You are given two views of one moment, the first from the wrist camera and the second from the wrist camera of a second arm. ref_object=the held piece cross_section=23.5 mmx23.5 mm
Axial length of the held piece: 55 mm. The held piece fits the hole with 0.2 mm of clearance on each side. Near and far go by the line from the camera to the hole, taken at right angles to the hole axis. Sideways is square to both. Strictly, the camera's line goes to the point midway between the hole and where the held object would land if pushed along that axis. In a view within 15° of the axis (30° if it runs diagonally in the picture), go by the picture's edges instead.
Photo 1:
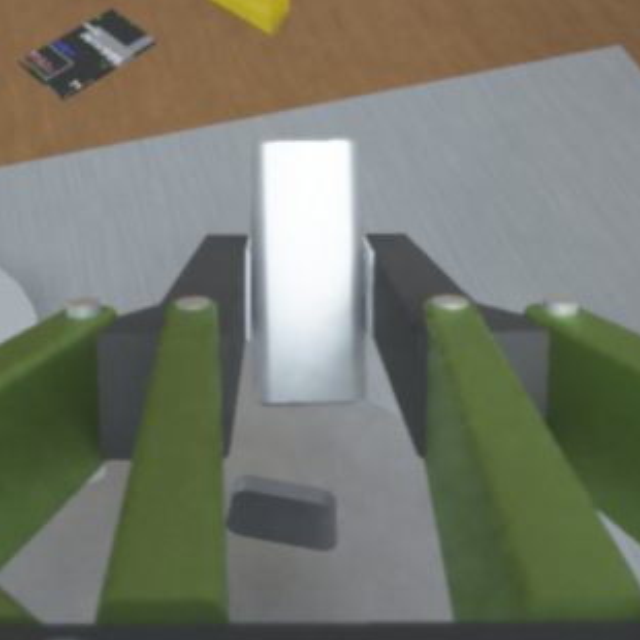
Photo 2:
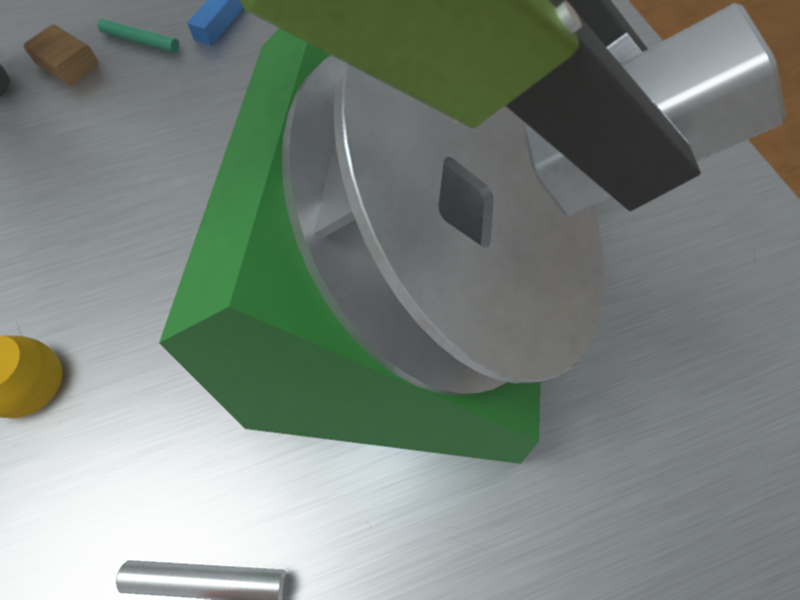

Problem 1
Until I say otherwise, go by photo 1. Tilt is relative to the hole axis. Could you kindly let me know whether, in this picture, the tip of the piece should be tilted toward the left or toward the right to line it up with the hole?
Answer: The tip should be tilted toward the left.

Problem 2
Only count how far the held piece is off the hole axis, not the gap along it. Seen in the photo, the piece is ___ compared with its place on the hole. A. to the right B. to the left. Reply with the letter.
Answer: A

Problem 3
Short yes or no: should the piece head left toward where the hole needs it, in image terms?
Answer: Yes

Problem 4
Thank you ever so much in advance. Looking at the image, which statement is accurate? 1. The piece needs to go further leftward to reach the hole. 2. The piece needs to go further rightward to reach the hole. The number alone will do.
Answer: 1

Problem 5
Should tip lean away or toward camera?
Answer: away
